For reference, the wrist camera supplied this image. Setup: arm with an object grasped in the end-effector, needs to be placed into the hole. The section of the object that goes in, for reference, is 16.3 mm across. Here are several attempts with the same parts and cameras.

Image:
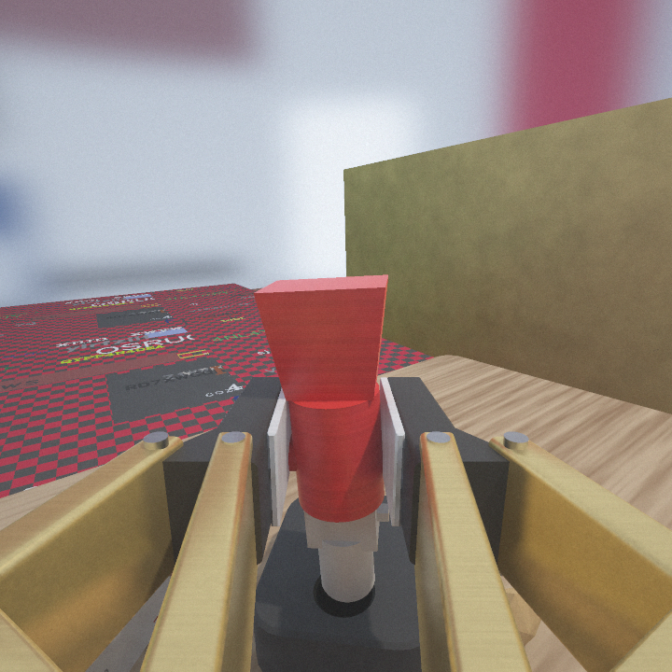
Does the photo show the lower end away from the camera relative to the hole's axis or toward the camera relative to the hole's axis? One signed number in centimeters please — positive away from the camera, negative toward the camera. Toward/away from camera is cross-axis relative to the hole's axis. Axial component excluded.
0.21

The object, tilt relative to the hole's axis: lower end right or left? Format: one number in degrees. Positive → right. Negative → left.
2.1

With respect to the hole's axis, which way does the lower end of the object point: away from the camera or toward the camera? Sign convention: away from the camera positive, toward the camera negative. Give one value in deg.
0.1

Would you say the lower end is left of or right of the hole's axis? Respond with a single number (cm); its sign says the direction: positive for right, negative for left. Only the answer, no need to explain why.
0.13

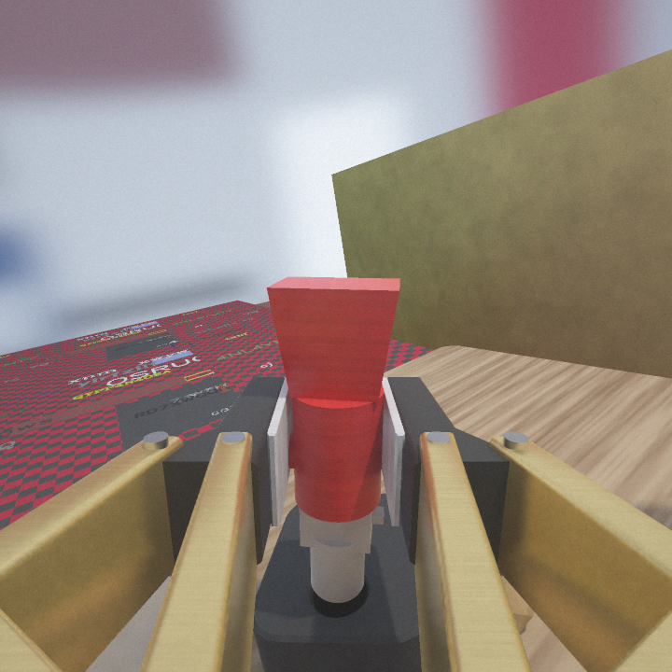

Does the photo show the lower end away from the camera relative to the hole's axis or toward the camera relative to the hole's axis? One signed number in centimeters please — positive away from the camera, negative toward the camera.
0.00

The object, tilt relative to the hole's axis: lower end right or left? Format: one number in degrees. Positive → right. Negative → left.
-9.0

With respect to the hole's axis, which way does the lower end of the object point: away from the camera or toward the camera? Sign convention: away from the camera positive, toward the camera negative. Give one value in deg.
1.8

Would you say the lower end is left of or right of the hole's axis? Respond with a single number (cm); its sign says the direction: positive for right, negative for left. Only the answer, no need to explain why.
0.00

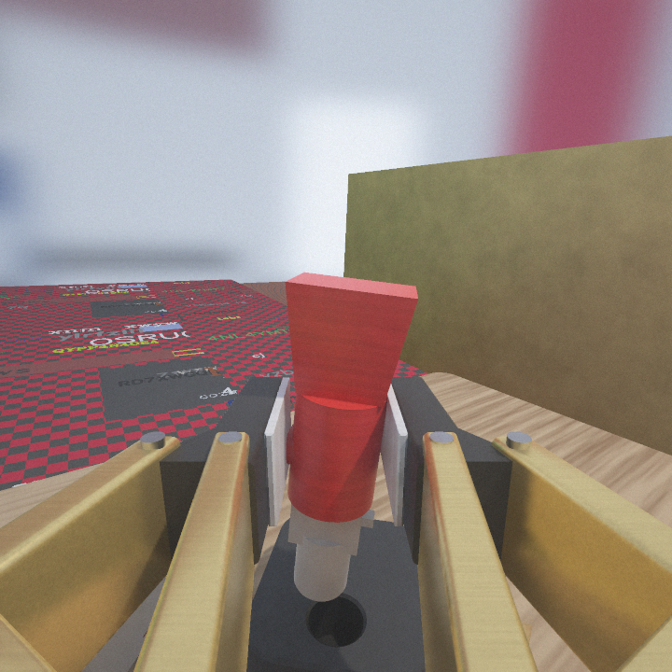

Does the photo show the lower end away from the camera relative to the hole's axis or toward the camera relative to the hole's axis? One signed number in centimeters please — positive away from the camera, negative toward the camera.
0.31

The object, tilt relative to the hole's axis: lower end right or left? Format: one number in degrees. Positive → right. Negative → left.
-3.6

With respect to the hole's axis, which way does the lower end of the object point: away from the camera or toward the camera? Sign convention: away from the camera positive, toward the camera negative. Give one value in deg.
0.1

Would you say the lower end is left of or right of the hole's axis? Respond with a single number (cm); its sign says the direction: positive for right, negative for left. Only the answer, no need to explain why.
-0.55

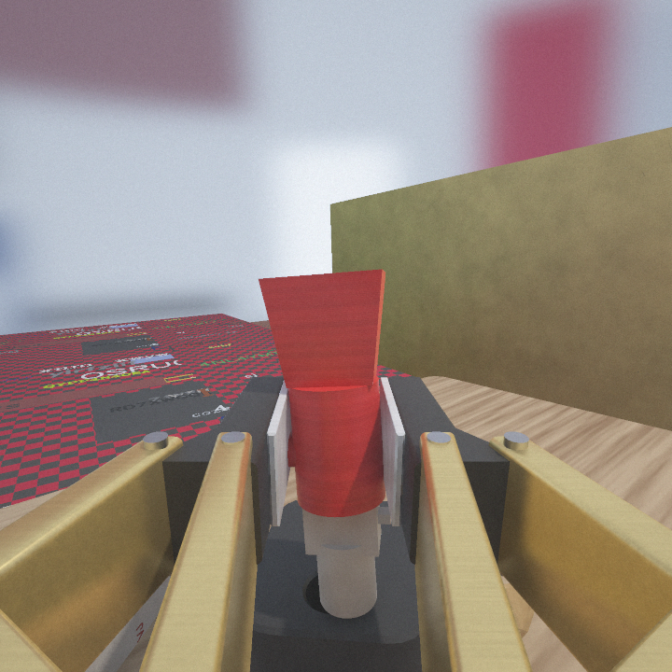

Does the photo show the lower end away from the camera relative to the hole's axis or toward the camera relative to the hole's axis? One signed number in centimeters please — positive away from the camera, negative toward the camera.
-0.49

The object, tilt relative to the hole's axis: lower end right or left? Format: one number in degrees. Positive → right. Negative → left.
2.0

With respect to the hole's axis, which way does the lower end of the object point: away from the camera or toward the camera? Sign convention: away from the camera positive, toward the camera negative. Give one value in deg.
-5.3

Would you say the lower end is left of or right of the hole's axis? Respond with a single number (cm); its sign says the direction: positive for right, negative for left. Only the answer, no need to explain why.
0.41

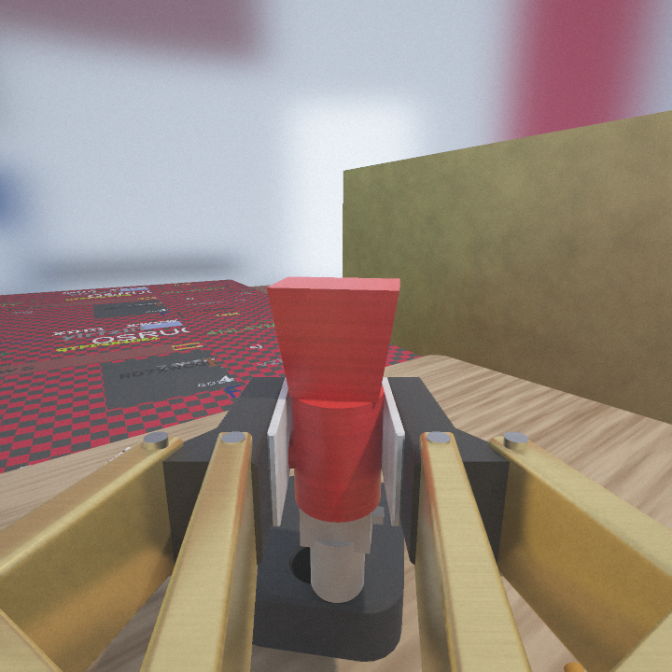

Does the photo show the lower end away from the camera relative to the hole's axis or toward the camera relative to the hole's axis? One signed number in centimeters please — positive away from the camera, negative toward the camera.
-0.88

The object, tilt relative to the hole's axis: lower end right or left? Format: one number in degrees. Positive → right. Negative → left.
0.0

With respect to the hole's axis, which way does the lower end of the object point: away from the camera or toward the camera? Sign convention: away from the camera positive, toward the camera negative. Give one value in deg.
0.0

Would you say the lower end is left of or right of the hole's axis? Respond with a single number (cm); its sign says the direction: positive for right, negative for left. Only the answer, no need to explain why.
0.61

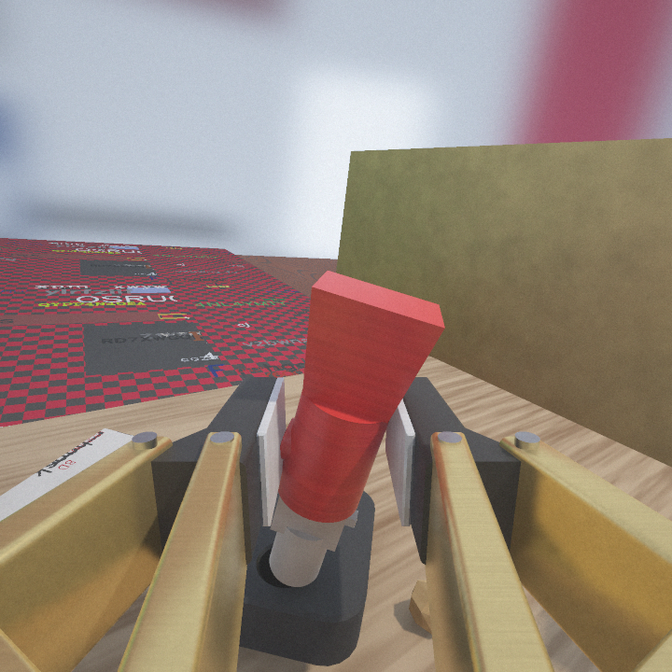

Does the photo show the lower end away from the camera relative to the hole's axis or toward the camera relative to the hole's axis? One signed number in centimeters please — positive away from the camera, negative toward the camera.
-0.40

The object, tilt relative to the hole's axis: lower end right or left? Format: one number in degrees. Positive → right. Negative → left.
-8.3

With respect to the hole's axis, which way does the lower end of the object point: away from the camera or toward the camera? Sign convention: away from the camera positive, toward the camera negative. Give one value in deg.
3.5

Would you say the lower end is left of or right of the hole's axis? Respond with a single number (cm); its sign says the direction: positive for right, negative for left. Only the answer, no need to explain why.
0.30

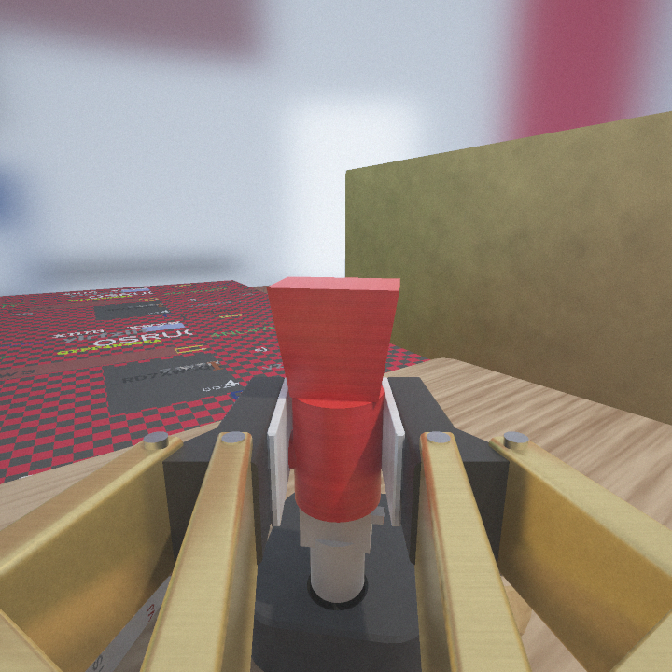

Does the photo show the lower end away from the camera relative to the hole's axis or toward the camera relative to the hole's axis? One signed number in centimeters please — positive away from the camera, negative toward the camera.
0.00

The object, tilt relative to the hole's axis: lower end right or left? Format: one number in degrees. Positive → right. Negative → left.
0.0

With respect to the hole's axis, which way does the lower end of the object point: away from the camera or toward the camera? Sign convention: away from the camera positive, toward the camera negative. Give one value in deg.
0.0

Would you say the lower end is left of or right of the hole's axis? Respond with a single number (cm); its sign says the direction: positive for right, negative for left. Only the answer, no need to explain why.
0.00

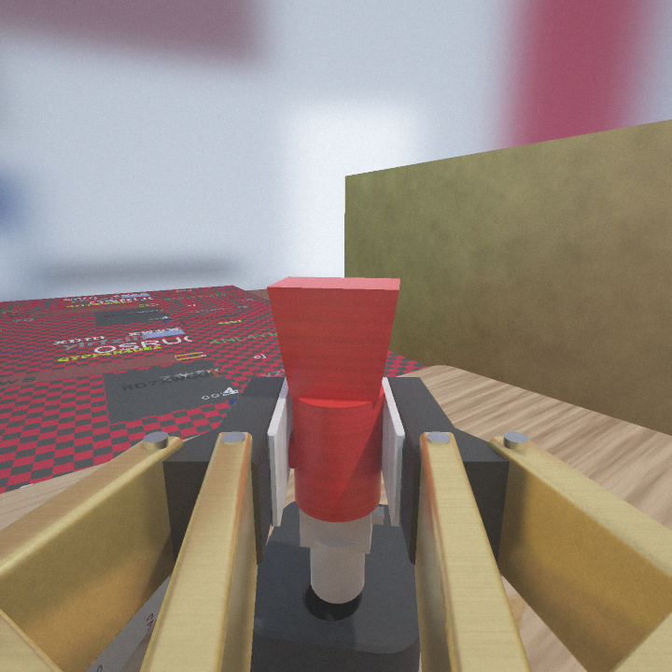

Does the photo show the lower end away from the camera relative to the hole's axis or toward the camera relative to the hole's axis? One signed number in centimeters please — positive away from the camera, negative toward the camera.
-0.21

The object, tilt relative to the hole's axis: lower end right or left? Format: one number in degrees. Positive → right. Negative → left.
0.0

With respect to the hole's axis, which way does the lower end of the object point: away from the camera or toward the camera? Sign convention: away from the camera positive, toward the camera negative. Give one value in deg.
0.0

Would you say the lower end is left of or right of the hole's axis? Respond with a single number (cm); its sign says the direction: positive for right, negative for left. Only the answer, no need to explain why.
0.17
